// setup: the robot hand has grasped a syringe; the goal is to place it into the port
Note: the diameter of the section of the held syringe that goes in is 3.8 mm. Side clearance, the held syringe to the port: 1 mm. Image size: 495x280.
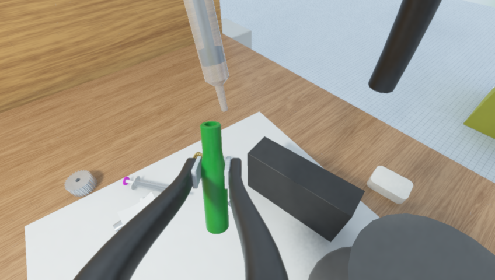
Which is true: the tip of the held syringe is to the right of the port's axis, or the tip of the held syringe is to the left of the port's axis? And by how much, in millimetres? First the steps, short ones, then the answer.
Tip at (224, 110), port at (210, 124)
Gap along the axis ≈ 6.4 mm
Pushed straight in, it lands at (225, 123)
Its miss has a component of 14.9 px right
Scale that way ≈ 2.09 px/mm
Offset = 14.9 / 2.09 = 7.1 mm
So: right, 7.1 mm
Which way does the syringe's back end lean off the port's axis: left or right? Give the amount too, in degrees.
left, 11°
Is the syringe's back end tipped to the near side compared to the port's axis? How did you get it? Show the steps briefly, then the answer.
If it were straight, the syringe would be seen about 74° from end-on
It's seen about 69° from end-on
Its back end leans 74 - 69 = 5° to the near side, so its tip points to the far side
So: yes
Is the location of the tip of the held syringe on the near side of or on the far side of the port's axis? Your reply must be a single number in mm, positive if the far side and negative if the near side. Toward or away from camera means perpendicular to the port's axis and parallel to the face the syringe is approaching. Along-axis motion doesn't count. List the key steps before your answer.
Tip at (224, 110), port at (210, 124)
Gap along the axis ≈ 6.4 mm
Pushed straight in, it lands at (225, 123)
Its miss has a component of 0.5 px to the far side
Scale that way ≈ 0.68 px/mm
Offset = 0.5 / 0.68 = 0.7 mm
So: 0.7
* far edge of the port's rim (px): (210, 122)
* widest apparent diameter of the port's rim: 12 px
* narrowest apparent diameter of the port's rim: 4 px
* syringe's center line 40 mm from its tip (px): (201, 14)
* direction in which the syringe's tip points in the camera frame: [0.18, 0.85, 0.50]
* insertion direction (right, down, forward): [0.01, 0.91, 0.41]
